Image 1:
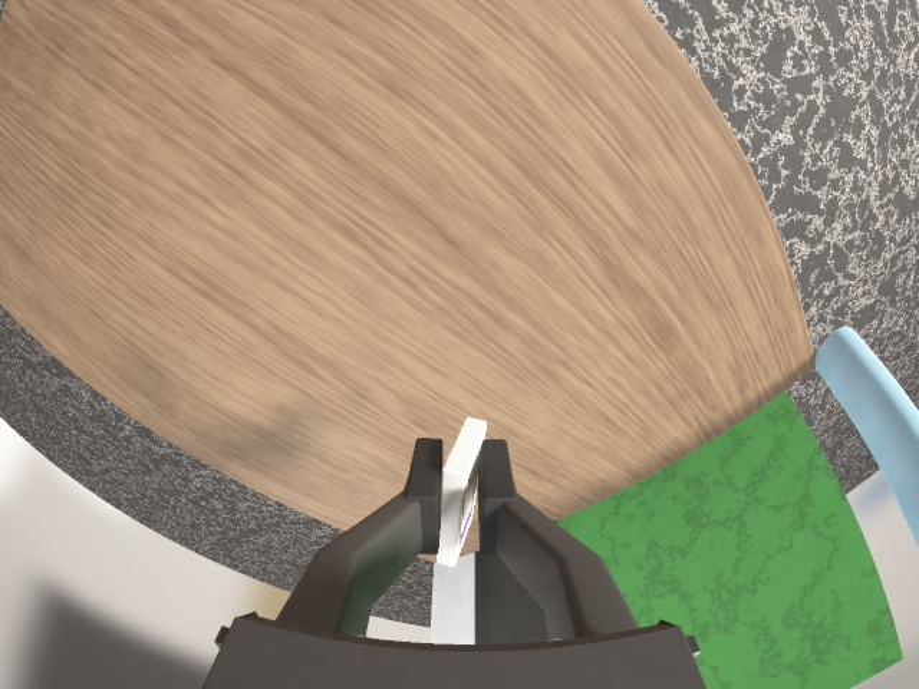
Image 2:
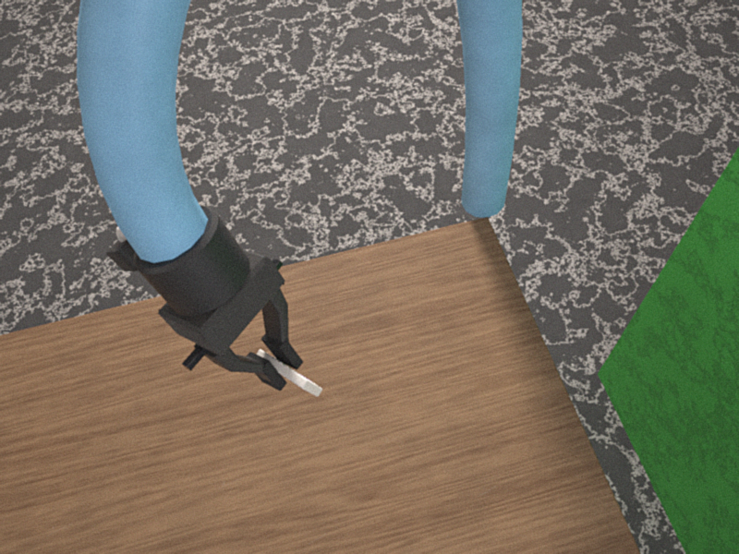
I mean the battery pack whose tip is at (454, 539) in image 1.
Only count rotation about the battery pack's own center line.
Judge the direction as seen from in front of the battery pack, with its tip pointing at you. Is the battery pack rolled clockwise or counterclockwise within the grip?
counterclockwise
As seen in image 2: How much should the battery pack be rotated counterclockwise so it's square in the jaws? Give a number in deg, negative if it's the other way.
-15
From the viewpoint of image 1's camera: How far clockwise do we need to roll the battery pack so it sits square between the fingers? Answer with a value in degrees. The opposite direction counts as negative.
-15
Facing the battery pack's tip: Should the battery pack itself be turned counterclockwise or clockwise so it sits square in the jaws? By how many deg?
15° clockwise
